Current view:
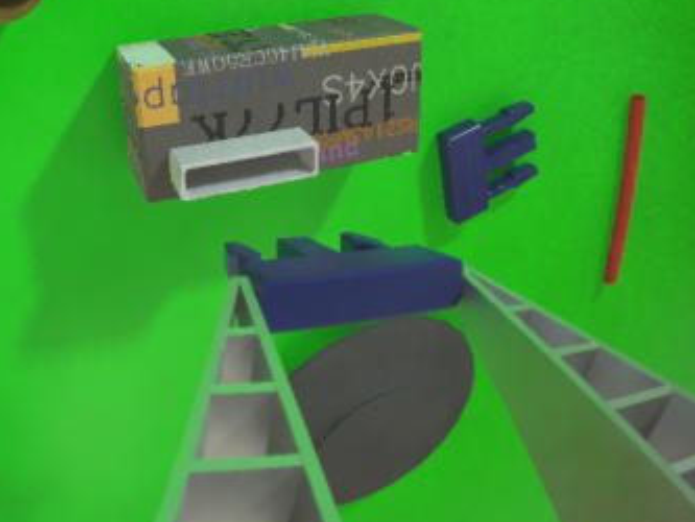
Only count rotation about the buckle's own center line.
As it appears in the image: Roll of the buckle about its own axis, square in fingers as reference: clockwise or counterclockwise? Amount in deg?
2 degrees counterclockwise
